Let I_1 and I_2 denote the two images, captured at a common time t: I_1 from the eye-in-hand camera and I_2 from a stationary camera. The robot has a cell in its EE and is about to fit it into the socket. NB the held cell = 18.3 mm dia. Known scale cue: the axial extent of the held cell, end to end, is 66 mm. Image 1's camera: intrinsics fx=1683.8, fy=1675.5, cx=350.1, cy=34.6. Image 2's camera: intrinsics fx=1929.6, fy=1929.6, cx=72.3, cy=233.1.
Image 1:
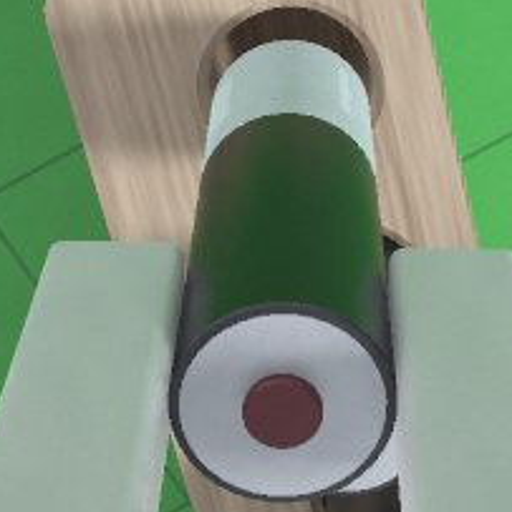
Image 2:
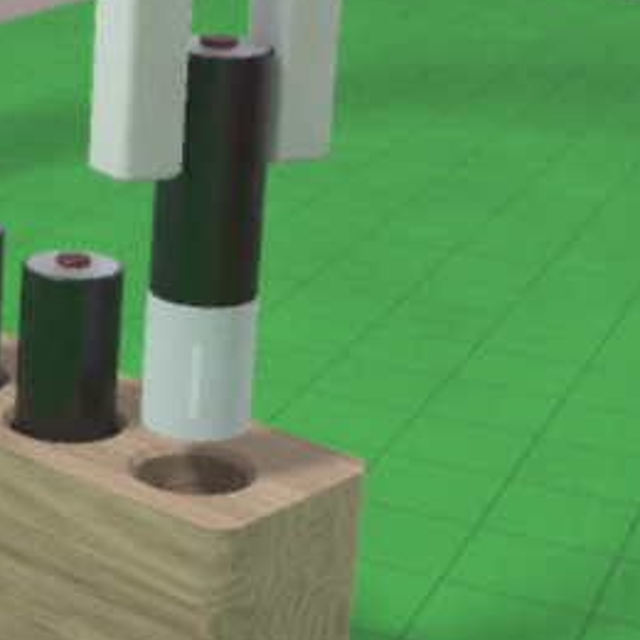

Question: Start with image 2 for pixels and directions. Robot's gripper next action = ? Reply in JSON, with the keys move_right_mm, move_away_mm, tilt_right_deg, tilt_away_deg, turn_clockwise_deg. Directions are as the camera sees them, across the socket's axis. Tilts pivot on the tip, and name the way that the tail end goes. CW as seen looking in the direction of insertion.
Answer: {"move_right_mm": 0.2, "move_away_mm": 0.0, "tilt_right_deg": 0, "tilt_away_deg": 0, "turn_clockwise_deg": 0}
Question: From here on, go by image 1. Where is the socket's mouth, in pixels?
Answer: (290, 87)
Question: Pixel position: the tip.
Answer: (290, 113)
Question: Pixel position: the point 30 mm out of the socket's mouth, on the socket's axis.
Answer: (285, 187)
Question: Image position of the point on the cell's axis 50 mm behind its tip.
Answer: (285, 317)
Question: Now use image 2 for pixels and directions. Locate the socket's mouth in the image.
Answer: (192, 468)
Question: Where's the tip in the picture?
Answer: (194, 422)
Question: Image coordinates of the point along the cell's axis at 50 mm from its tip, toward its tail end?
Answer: (212, 136)
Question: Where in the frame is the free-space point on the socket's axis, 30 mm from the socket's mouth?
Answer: (204, 302)
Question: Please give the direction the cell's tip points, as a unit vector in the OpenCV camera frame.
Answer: [-0.04, 0.96, 0.28]
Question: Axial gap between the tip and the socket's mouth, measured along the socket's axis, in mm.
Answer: 8 mm
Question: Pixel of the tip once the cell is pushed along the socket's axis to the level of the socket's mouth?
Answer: (191, 468)
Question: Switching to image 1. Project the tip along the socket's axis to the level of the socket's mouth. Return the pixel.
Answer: (291, 88)
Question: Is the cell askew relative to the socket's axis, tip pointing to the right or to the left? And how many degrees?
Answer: Left, 1 deg
